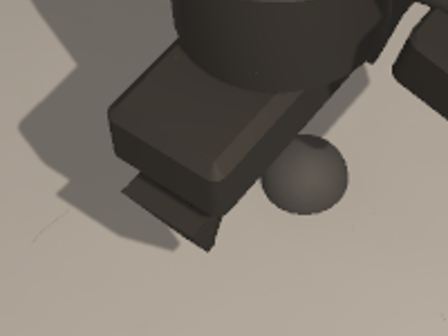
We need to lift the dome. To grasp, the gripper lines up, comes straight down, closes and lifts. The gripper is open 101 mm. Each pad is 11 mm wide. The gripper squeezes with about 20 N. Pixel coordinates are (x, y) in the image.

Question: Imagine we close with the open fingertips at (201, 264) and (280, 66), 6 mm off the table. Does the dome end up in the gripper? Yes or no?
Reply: No
